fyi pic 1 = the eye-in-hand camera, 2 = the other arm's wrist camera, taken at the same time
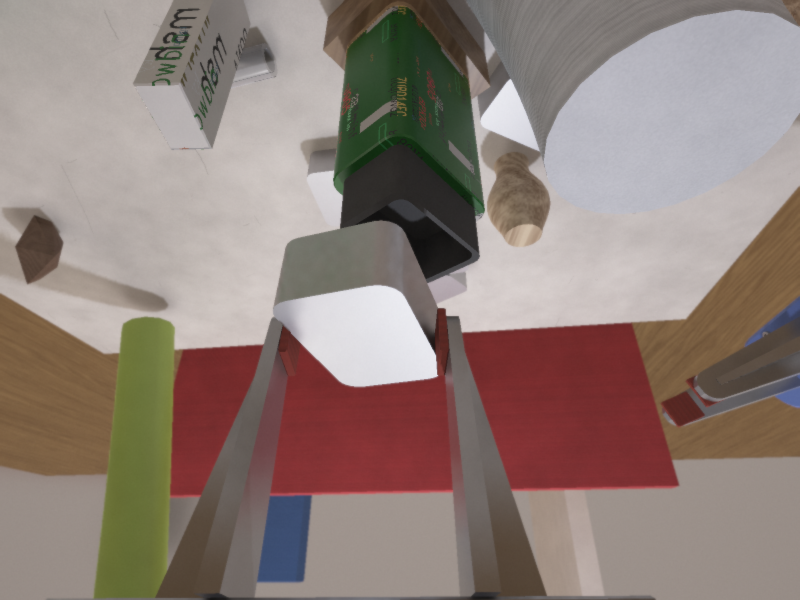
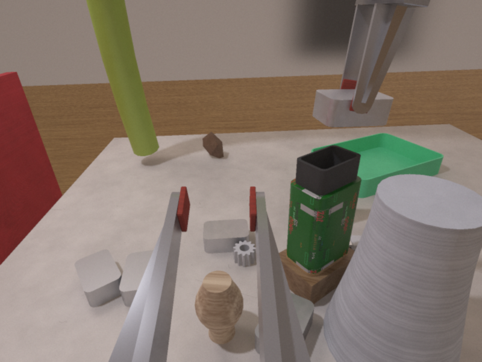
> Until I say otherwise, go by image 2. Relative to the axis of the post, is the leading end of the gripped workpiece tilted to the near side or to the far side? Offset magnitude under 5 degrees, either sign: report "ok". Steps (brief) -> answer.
If it were straight, the gripped workpiece would be seen about 73° from end-on
It's seen about 74° from end-on
Its back end leans 74 - 73 = 1° to the far side, so its leading end points to the near side
Final answer: ok
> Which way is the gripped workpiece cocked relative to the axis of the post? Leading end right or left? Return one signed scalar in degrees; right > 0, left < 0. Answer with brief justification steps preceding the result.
Leading end at [348, 119]
20 mm back along its center line: [353, 94]
If it were straight, that would be at [352, 94]
The difference has a component of 1.6 px right
At about 1.36 px/mm, that's 1.6 / 1.36 = 1.2 mm
Its back end leans asin(1.2 / 20) = 3° that way, so its leading end points left
Final answer: -3
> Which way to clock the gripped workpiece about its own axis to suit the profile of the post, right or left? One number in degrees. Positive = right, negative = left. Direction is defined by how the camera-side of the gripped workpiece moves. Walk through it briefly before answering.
Across its leading end, its midline runs from [318, 120] to [376, 118]
Matched to the post, that would run from [327, 124] to [367, 115]
So it's rolled about 24° left
Final answer: 24
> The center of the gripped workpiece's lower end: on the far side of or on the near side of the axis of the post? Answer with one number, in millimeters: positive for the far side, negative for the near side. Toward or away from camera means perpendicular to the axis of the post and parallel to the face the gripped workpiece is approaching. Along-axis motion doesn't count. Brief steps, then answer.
Image 2: leading end at [348, 119], post at [329, 156]
Image 1: leading end at [370, 285], post at [412, 244]
Let g be the gap along the axis, d the offset away from image 2's camera, and s the offset to the right in image 2
s ≈ 11.0 mm
In image 2 it looks 31.2 mm out along the axis: 0.91 g + 0.41 d - 0.01 s = 31.2
In image 1 it looks -13.1 mm across the axis (right is positive): -0.97 d + 0.26 s = -13.1
Solving: g = 27.0 mm, d = 16.5 mm
Final answer: 16.5
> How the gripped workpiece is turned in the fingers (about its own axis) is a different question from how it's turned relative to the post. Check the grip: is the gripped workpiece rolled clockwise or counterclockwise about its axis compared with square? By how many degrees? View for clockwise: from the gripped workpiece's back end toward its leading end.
Counterclockwise, 18 degrees
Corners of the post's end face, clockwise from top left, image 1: [334, 229], [400, 188], [484, 257], [421, 286]
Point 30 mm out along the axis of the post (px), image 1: [413, 317]
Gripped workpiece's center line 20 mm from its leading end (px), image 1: [366, 343]
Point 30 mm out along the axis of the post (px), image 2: [333, 121]
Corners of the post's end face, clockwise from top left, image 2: [294, 158], [333, 144], [363, 155], [323, 172]
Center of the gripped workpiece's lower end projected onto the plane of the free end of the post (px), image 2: [343, 150]
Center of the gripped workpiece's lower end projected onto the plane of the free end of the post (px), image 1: [373, 217]
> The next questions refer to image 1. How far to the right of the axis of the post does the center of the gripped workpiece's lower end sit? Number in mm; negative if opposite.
-13.9
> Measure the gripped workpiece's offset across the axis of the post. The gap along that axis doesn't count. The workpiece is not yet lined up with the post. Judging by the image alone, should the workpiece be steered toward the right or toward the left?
Toward the right
